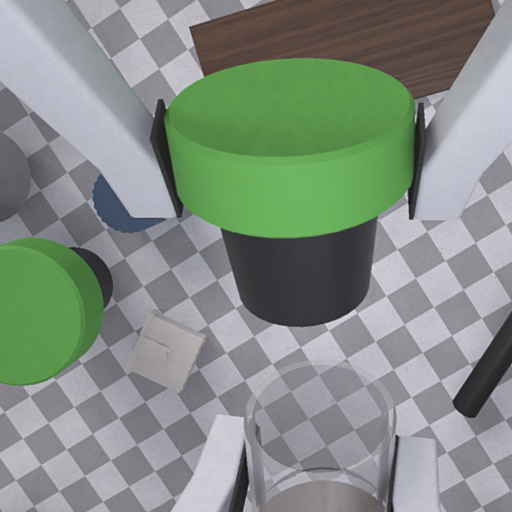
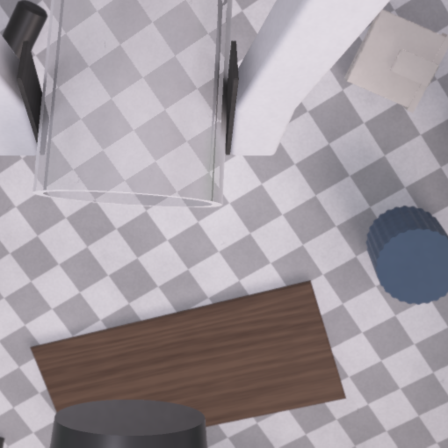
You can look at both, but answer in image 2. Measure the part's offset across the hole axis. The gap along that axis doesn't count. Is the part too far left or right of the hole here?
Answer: right

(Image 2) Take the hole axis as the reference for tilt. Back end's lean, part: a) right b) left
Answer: a

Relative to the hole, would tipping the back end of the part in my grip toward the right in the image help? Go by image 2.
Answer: No
